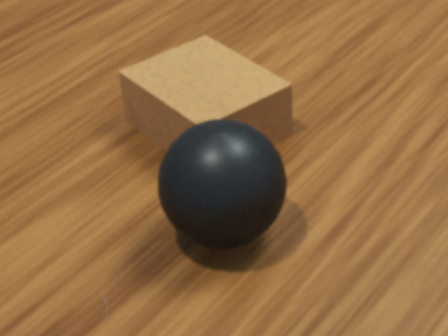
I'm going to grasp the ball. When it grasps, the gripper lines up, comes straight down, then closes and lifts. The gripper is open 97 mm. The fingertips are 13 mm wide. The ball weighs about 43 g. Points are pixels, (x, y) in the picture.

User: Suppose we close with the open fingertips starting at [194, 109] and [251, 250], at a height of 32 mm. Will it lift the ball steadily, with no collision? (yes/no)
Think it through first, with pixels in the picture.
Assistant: Way in: clear.
The fingers overlap it by 20 mm from their tips.
Width at the pads: 49 mm
Once gripped, the pads press on it about 10° from head-on.
Weight: about 43 g
Center of mass: [222, 183], 1 mm horizontally from the middle of where it's gripped
The pads can hold that.
Answer: yes
